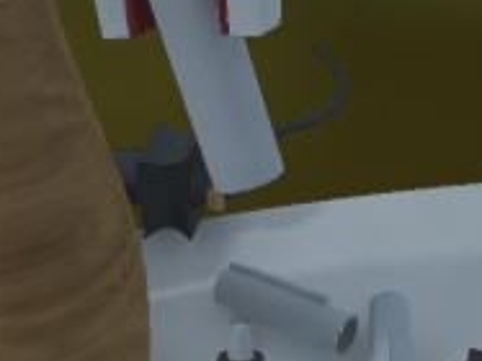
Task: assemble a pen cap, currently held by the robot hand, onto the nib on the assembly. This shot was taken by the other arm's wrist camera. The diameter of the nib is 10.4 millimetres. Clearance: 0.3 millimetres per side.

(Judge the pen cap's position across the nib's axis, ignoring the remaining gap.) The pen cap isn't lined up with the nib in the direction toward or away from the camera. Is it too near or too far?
Too far

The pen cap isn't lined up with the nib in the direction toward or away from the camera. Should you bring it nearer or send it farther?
Nearer

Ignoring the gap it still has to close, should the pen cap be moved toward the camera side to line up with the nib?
Yes

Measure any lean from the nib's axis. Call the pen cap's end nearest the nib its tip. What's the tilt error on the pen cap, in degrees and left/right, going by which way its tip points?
18° right

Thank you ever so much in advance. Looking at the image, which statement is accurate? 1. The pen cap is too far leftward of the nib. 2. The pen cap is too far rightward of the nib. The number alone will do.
2

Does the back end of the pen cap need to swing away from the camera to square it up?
Yes
